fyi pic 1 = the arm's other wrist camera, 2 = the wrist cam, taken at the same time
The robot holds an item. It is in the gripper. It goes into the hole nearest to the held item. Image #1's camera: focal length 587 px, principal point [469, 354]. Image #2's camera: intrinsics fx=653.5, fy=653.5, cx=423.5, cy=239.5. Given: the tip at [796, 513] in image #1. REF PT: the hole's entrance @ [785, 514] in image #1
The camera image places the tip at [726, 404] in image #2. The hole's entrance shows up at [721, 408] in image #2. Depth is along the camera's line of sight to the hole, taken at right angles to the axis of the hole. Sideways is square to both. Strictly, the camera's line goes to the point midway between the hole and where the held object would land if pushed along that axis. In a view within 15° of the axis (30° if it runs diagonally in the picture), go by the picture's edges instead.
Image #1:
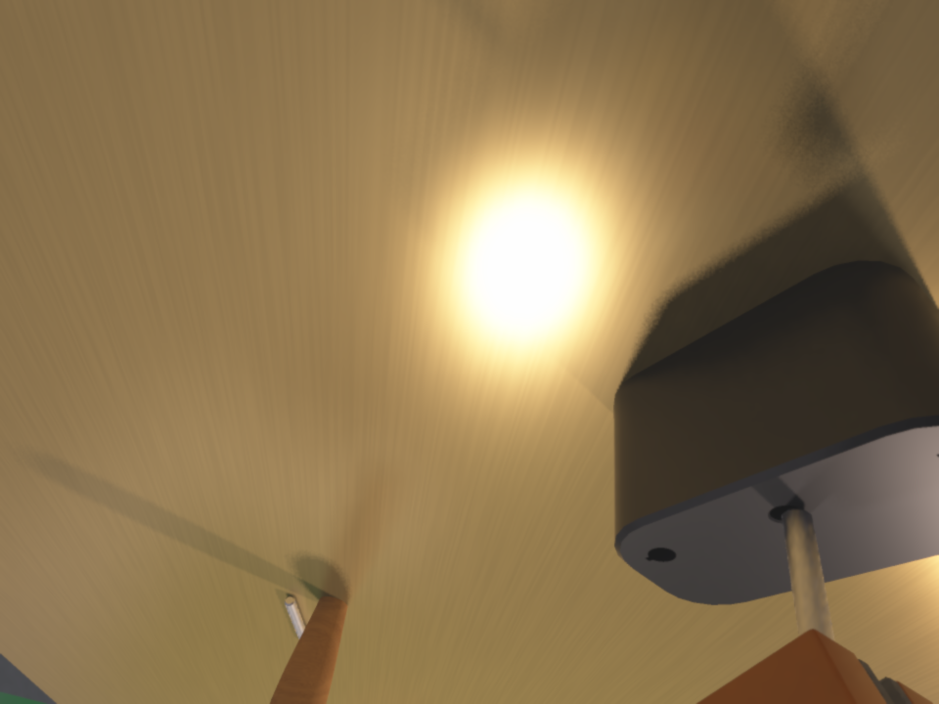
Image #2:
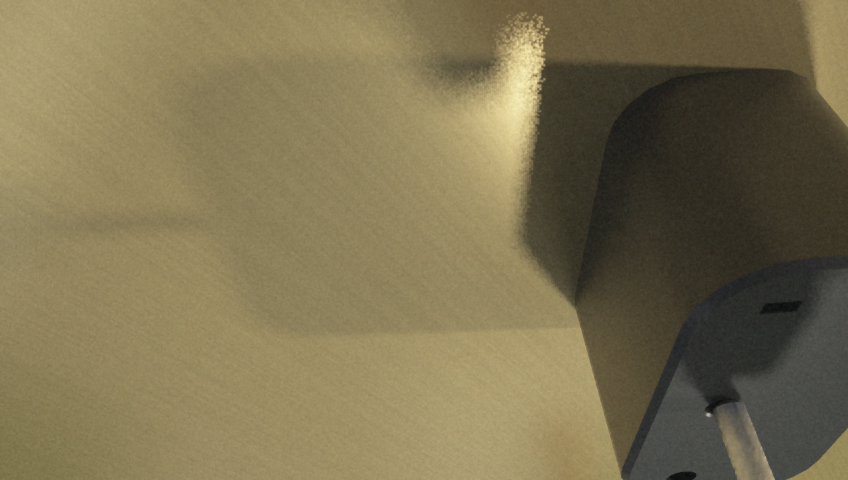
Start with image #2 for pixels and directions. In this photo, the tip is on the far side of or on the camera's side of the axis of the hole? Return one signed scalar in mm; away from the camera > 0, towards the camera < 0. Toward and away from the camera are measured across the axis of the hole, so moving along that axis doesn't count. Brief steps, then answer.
Image #2: tip at [726, 404], hole at [721, 408]
Image #1: tip at [796, 513], hole at [785, 514]
Let g be the gap along the axis, d the offset away from image #2's camera, and s the offset to the right in image #2
s ≈ 0.8 mm
In image #2 it looks -0.3 mm out along the axis: 0.91 g + 0.42 d = -0.3
In image #1 it looks 1.6 mm across the axis (right is positive): -0.66 d + 0.75 s = 1.6
Solving: g = 0.4 mm, d = -1.5 mm
So: -1.5
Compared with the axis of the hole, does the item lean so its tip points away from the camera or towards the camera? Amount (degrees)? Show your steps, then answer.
If it were straight, the item would be seen about 65° from end-on
It's seen about 70° from end-on
Its rear end leans 70 - 65 = 5° away from the camera, so its tip points towards the camera
So: 5 degrees towards
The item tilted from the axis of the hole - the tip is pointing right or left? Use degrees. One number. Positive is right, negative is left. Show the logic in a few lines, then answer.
Tip at [726, 404]
10 mm back along its center line: [754, 475]
If it were straight, that would be at [755, 472]
The difference has a component of 2.1 px left
At about 8.1 px/mm, that's 2.1 / 8.1 = 0.3 mm
Its rear end leans asin(0.3 / 10) = 2° that way, so its tip points right
So: 2
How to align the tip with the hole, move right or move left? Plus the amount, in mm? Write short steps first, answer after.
Tip at [726, 404], hole at [721, 408]
Gap along the axis ≈ 0.3 mm
Pushed straight in, it lands at [726, 402]
Its miss has a component of 6.1 px right
Scale that way ≈ 7.42 px/mm
Offset = 6.1 / 7.42 = 0.8 mm
So: 0.8 mm left
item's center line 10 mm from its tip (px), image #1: [806, 573]
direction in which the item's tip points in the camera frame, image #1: [0.22, -0.72, 0.66]
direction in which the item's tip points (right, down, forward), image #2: [-0.08, -0.78, 0.61]
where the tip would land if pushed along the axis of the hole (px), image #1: [795, 511]
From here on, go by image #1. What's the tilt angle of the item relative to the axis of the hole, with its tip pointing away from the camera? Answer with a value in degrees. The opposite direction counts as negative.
-3
